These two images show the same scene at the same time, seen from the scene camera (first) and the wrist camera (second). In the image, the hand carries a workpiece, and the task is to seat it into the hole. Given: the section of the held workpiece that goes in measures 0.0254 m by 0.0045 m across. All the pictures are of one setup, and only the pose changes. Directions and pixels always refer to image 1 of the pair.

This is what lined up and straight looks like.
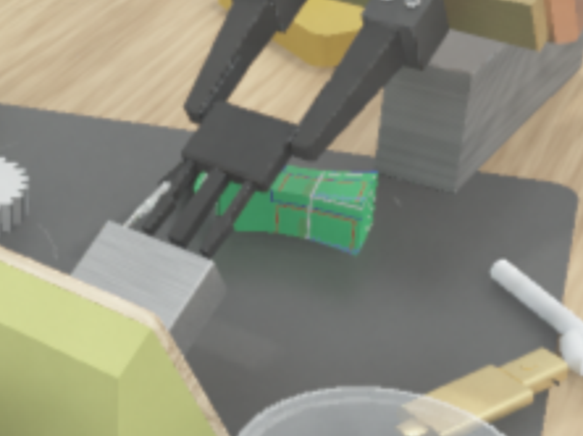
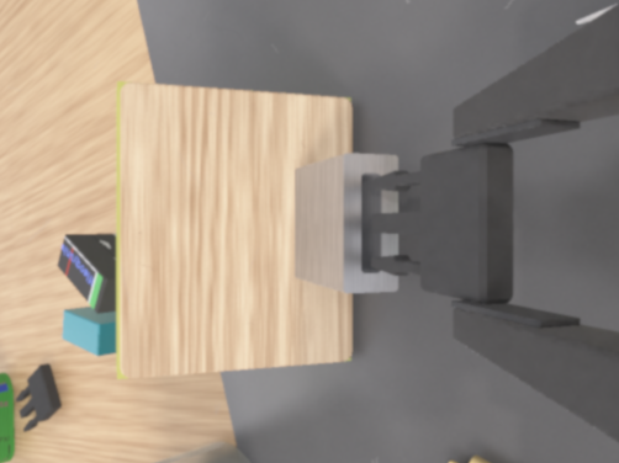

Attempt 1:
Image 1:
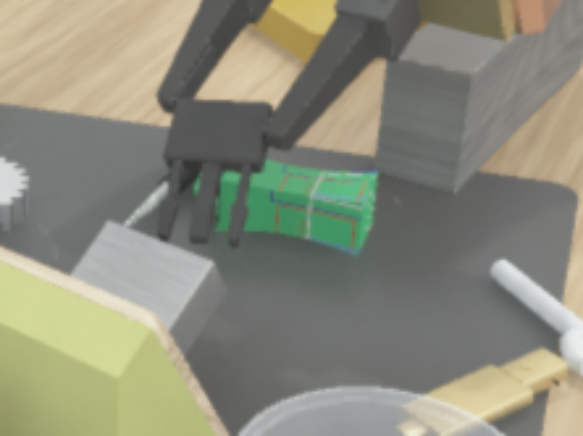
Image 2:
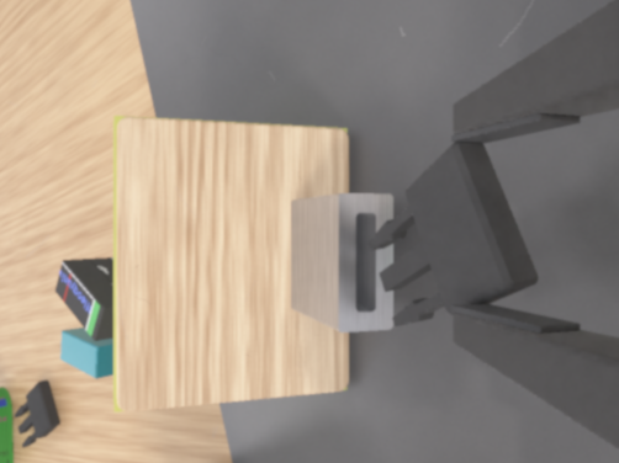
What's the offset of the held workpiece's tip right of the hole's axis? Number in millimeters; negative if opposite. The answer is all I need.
5.0

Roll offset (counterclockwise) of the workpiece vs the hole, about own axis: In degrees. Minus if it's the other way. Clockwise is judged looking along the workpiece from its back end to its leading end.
8
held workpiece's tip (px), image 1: (197, 241)

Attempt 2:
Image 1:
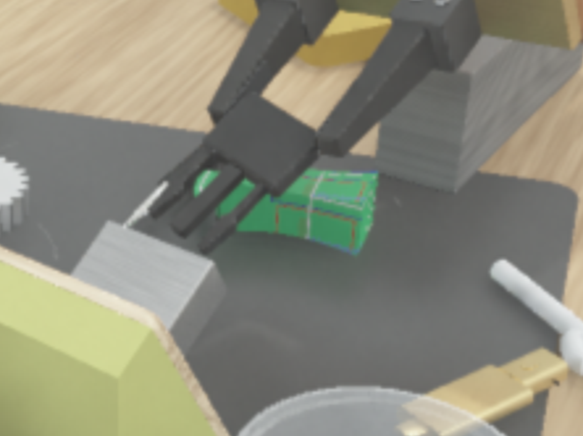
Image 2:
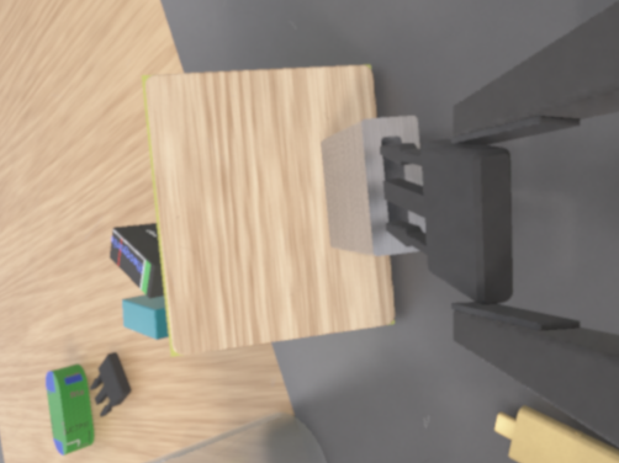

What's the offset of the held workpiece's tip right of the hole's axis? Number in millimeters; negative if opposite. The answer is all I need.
-1.5

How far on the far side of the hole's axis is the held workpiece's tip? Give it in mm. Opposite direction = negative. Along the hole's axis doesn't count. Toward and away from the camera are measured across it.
-3.7

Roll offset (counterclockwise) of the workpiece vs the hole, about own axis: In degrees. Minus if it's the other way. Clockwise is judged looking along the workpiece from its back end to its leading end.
4
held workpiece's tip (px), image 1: (176, 232)

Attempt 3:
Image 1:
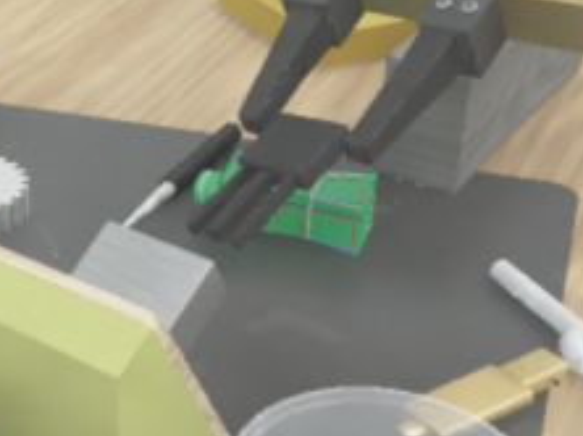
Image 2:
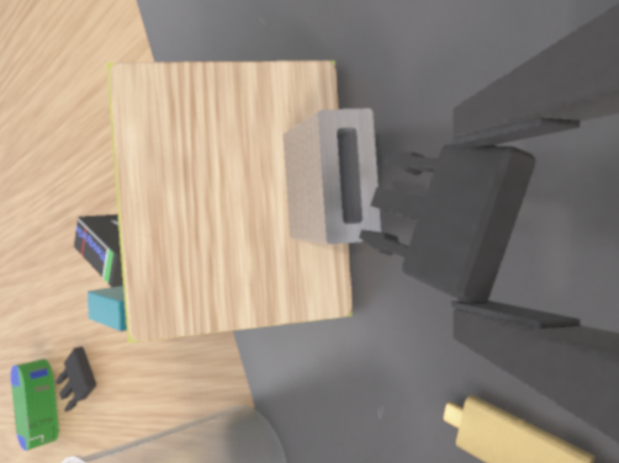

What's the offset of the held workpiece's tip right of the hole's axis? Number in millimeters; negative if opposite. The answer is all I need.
7.7

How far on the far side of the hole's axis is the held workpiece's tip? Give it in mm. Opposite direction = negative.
-0.9

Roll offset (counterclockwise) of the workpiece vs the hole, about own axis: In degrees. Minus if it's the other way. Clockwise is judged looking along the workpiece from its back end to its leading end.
-20
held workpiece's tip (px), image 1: (212, 237)

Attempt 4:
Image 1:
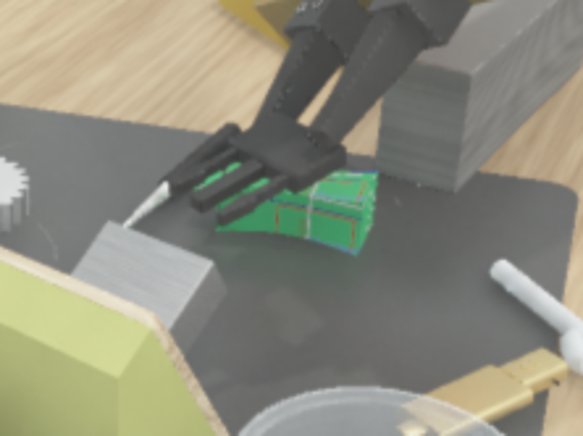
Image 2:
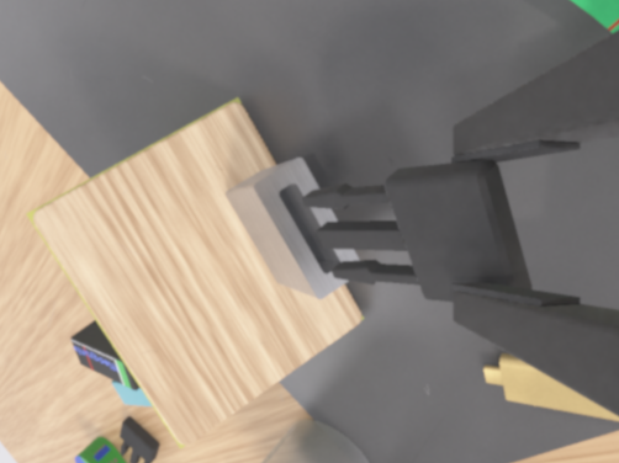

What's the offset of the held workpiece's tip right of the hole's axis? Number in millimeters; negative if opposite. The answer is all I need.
-1.6

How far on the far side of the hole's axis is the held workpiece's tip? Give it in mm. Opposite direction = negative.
-2.1

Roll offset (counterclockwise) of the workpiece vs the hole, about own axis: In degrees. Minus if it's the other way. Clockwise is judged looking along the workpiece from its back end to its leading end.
-1
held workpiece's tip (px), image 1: (194, 204)
